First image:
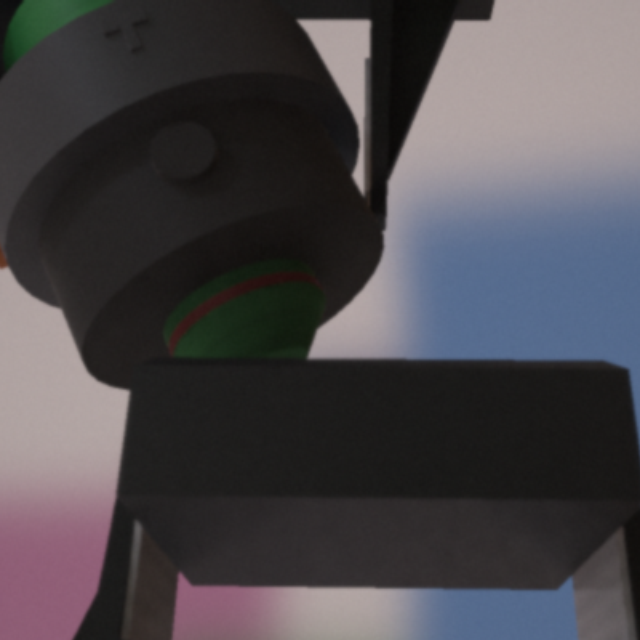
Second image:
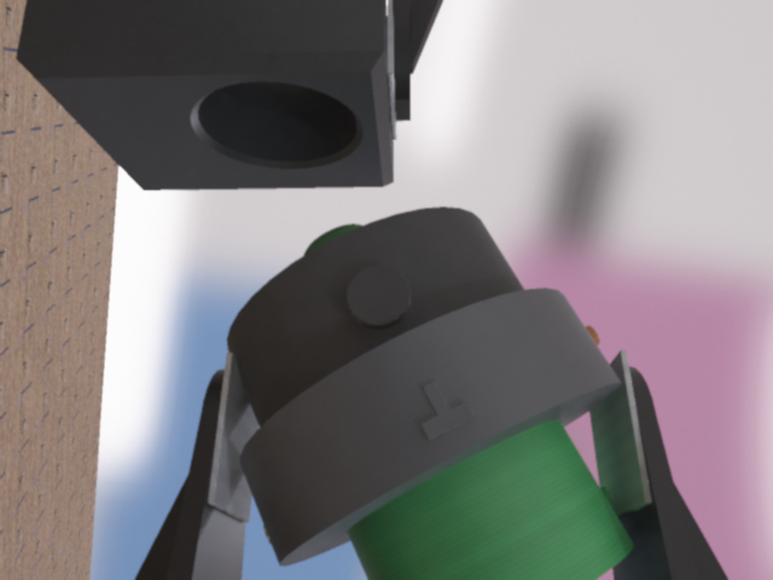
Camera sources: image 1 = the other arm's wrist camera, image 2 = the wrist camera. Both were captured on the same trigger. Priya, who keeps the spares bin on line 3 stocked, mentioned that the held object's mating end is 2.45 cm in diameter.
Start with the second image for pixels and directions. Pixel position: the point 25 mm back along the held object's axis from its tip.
(397, 365)
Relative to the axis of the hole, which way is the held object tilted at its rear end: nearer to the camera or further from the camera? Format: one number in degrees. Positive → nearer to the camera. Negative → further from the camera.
11
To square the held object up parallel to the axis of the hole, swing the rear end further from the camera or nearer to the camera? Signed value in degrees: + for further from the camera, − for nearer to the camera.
11
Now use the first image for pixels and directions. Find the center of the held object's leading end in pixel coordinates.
(270, 370)
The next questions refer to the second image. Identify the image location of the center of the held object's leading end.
(335, 245)
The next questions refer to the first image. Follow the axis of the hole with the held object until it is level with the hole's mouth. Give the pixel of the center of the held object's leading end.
(265, 460)
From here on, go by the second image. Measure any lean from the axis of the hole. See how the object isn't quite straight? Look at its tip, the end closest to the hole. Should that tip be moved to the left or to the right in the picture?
Right
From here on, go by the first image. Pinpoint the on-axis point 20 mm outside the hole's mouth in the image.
(319, 276)
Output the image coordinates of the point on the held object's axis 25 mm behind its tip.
(205, 234)
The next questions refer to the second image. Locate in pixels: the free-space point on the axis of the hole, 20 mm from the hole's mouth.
(272, 247)
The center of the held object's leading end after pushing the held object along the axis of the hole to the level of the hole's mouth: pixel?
(337, 174)
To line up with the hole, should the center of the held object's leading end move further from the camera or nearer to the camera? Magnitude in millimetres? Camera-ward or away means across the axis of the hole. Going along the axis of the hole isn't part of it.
Nearer, 14.6 mm
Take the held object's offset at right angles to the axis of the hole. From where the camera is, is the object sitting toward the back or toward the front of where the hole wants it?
back
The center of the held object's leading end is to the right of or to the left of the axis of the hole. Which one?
Right
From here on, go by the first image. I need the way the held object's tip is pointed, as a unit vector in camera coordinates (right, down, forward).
[0.43, 0.85, -0.29]
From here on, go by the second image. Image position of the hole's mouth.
(278, 130)
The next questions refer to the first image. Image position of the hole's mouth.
(314, 415)
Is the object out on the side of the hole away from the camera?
Yes
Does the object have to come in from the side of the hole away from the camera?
Yes
